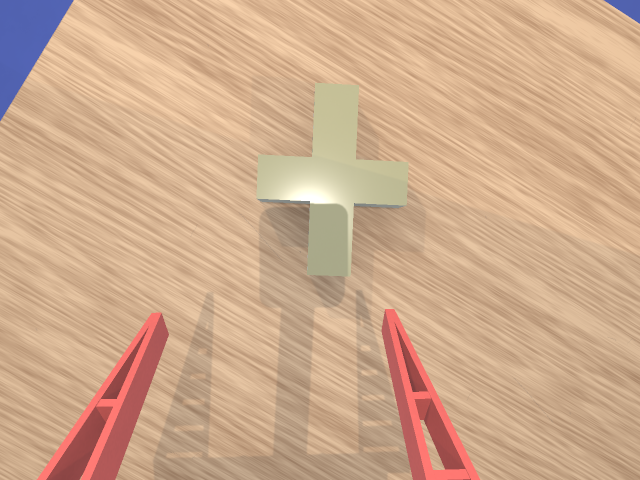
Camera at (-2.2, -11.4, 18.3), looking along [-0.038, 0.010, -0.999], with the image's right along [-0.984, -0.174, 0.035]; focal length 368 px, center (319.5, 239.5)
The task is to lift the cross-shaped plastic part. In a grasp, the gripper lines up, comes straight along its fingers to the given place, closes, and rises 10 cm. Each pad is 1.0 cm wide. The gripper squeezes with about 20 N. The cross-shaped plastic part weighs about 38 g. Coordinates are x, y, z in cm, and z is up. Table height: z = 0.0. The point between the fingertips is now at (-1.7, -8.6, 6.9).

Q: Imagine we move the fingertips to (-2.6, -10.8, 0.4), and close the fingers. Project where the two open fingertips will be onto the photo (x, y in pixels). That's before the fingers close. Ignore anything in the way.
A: (244, 250) and (382, 248)

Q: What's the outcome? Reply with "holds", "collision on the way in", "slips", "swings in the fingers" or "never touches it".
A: holds
